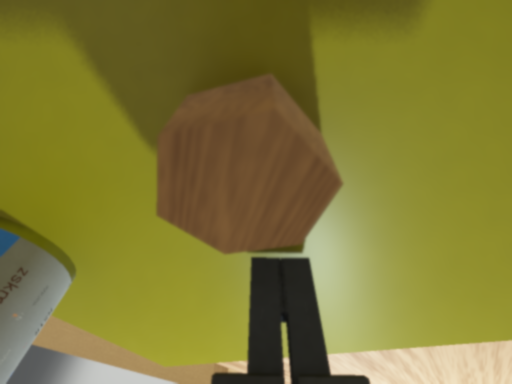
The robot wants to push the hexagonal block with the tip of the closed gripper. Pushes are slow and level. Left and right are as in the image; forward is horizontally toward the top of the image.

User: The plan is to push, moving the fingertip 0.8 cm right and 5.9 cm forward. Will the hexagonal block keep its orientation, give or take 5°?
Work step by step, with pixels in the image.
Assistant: The push goes from (279, 263) to (316, 162).
In the image, it goes mostly up.
The center of mass is at (245, 171). Projected to the push's height, it's at (247, 157).
The push's line passes right of the center of mass.
Pushing up, right of the center of mass, turns it counterclockwise.
Answer: No.
